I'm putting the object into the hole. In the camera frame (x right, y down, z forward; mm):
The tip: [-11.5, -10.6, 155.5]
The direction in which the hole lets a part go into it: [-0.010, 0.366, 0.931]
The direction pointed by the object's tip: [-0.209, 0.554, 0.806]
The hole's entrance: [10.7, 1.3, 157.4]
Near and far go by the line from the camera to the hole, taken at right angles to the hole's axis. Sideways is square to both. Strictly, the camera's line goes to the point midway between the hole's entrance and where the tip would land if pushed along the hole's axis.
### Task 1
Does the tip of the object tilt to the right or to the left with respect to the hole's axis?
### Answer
left
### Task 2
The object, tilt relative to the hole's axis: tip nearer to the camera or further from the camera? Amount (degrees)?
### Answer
nearer, 13 degrees
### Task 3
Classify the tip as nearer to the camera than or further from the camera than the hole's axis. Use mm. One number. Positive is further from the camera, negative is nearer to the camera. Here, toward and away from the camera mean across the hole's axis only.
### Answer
10.0
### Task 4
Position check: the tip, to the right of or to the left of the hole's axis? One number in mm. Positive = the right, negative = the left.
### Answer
-22.4
